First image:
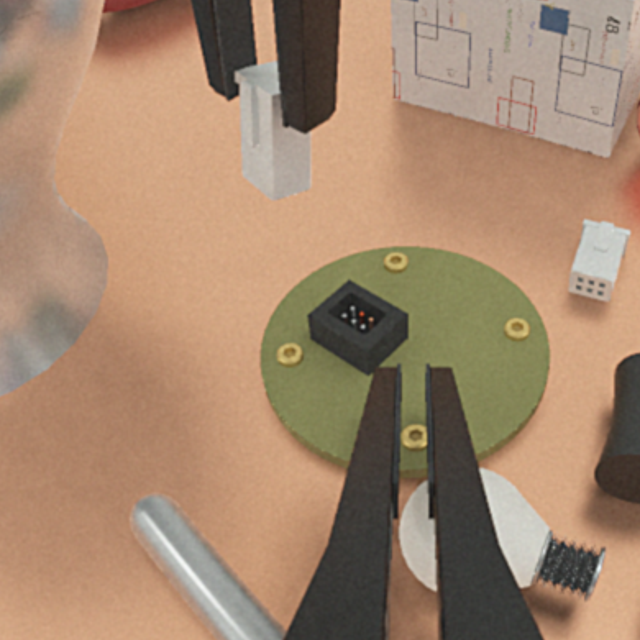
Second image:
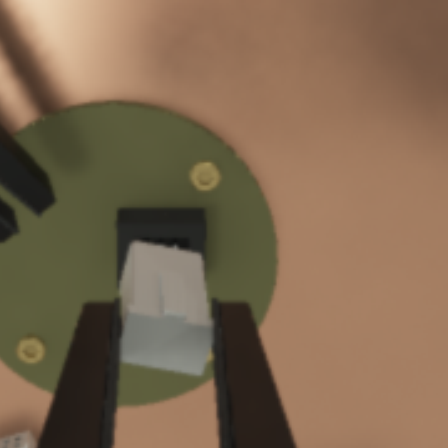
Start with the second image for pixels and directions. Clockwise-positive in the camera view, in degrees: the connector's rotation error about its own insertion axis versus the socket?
14°
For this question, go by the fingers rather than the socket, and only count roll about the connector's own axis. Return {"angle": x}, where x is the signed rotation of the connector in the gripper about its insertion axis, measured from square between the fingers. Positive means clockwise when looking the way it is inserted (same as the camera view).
{"angle": 14}
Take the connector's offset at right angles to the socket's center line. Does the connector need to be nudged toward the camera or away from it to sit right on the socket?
Away from it
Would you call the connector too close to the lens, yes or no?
Yes
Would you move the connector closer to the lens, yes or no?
No
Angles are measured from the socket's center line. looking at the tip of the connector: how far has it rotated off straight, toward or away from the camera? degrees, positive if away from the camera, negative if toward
-10°
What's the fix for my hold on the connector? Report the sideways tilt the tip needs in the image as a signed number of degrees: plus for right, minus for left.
2°
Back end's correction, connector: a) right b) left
b
